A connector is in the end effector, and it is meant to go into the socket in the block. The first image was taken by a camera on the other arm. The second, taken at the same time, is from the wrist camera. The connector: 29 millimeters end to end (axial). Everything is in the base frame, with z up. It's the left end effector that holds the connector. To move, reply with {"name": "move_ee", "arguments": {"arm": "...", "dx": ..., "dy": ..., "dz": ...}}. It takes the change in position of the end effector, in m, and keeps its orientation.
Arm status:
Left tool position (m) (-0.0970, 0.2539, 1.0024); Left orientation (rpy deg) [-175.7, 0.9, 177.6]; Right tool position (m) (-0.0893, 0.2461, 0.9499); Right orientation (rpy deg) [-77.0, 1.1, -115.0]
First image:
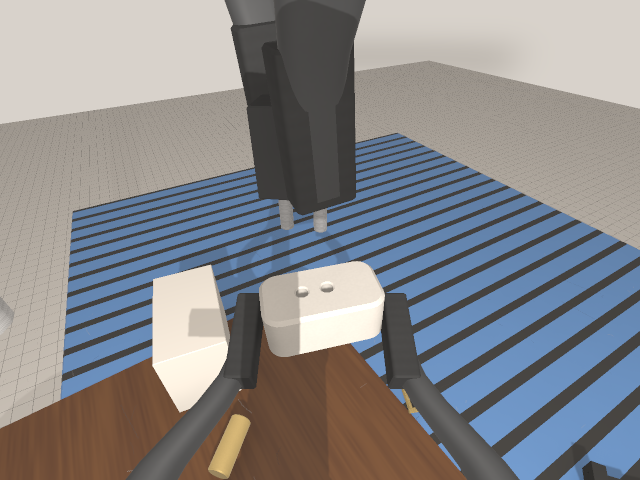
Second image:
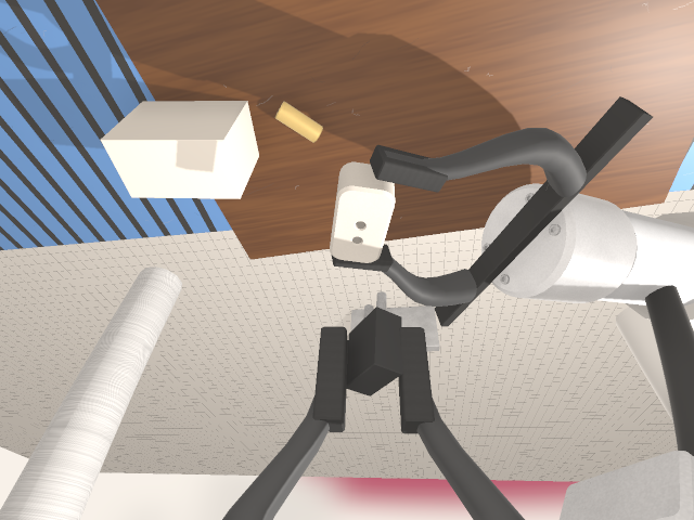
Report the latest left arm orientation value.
[-175.7, 0.9, 177.6]
